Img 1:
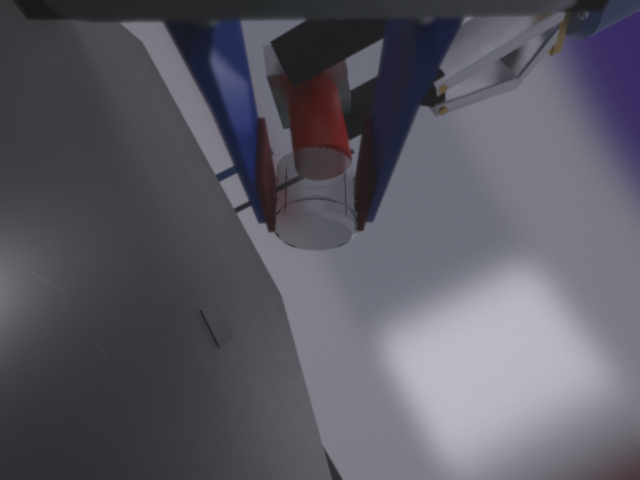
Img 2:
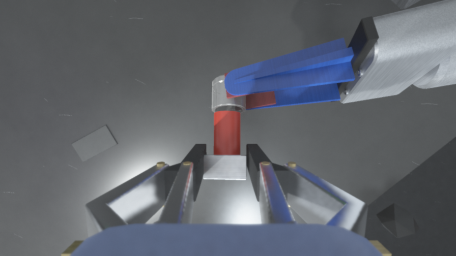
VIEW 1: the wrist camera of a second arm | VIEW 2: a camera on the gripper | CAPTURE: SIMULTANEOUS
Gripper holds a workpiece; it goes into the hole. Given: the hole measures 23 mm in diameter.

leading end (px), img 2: (227, 113)
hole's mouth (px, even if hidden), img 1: (315, 170)
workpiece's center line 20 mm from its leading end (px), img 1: (316, 124)
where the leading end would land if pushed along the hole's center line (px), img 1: (323, 171)
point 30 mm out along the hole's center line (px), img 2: (228, 144)
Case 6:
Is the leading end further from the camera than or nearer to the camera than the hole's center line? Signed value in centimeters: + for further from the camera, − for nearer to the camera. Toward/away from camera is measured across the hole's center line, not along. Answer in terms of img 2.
-0.28
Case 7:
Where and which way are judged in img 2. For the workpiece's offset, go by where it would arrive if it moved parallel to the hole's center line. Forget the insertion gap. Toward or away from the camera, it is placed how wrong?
Too much toward the camera
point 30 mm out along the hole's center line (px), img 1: (315, 110)
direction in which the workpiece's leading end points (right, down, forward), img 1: [0.12, 0.88, -0.47]
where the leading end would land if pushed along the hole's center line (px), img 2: (227, 109)
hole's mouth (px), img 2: (228, 110)
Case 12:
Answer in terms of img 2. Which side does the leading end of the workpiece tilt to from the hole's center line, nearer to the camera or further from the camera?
nearer
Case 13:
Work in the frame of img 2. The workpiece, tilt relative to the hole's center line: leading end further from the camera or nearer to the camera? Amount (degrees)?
8° nearer
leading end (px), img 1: (323, 163)
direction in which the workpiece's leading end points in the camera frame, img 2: [0.01, -0.99, 0.12]
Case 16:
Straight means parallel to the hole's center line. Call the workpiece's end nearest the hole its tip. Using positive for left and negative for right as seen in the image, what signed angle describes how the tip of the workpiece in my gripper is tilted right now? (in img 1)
-7°
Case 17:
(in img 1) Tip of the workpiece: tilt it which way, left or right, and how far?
7° to the left
